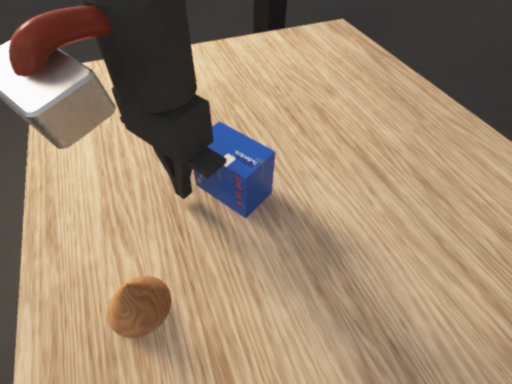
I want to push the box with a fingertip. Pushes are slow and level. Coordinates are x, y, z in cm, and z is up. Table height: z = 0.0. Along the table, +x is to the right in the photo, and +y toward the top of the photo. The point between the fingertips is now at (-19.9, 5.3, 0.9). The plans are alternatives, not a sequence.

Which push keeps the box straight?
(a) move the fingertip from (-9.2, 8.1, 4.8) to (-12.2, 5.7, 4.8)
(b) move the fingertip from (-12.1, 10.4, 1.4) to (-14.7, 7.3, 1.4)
(b)

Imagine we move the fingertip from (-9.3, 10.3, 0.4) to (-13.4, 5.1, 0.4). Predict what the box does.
It slides, and turns clockwise by about 30° (seen from above).

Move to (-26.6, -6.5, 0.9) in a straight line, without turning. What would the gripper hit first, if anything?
Nothing

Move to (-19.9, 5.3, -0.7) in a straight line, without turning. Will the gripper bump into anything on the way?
Yes

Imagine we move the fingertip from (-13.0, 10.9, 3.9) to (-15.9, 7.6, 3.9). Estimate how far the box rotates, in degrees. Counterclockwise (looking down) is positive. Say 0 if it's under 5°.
16

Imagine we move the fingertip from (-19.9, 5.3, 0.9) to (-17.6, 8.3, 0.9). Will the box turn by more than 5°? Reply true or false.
true

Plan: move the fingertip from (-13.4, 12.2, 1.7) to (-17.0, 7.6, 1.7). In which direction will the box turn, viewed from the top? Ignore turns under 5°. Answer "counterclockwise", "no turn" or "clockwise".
counterclockwise

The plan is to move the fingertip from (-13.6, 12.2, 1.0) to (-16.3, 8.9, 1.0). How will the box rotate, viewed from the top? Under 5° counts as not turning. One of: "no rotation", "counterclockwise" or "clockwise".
counterclockwise
